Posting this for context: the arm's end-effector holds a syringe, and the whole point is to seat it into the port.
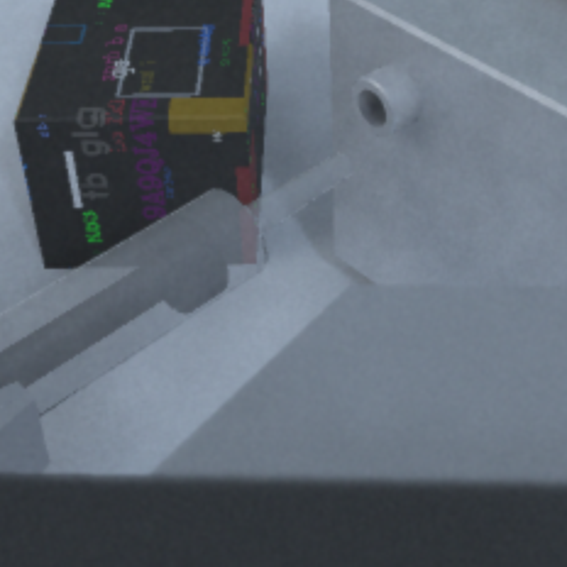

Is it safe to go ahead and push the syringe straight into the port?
No. Move the syringe 0.54 cm toward the top of the picture and 0.73 cm to the near side. Then slide it straight in.
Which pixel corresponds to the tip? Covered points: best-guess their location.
[344, 163]
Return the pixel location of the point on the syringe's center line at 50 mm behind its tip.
[80, 327]
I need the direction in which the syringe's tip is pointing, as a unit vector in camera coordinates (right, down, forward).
[0.67, -0.44, 0.59]
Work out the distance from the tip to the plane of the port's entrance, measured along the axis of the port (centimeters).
0.48 cm
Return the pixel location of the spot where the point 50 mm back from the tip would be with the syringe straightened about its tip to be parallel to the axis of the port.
[73, 321]
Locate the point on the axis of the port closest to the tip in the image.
[349, 121]
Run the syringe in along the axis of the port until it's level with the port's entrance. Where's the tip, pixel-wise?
[366, 151]
